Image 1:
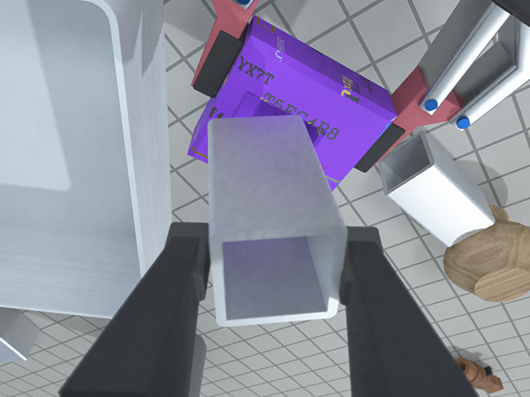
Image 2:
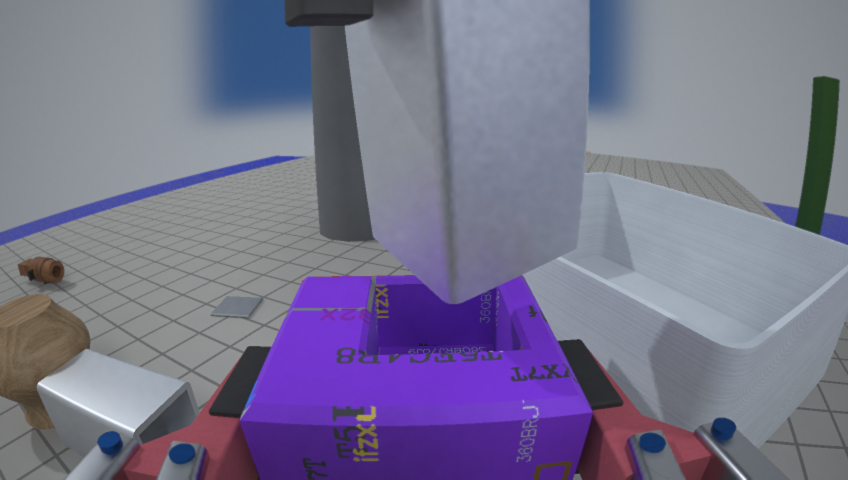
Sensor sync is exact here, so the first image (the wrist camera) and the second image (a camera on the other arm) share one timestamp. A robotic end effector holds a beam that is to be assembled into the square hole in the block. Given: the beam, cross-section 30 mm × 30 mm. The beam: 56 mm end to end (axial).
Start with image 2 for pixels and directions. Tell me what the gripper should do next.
Tilt the beam's rear end 3° to the right and 9° further from the camera, pivoting on its leading end. Turn it 29° clockwise, as seen from its rear end. Move the beam 6 mm to the left and 4 mm further from the camera. Then guide it straight in.
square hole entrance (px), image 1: (265, 145)
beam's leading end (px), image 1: (256, 158)
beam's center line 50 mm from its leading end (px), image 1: (275, 262)
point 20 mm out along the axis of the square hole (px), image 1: (263, 178)
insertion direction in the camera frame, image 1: [0.03, -0.65, 0.76]
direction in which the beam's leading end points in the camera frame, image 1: [-0.11, -0.57, 0.81]
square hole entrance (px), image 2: (440, 309)
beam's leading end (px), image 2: (472, 239)
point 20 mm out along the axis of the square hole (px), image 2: (440, 222)
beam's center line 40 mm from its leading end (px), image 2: (462, 23)
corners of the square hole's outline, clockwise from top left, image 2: (374, 280), (497, 277), (524, 346), (364, 351)
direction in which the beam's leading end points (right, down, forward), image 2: [0.08, 0.87, 0.50]
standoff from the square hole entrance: 18 mm
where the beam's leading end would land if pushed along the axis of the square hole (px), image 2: (469, 321)
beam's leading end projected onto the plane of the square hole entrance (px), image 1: (258, 128)
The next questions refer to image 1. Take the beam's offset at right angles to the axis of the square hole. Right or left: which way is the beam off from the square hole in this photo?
It's off to the left.
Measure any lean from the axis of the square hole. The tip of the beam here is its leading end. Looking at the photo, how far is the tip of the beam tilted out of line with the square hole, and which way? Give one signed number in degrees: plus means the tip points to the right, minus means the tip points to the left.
-8°
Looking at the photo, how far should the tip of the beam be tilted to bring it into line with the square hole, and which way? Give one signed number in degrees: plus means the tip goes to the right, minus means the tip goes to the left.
8°
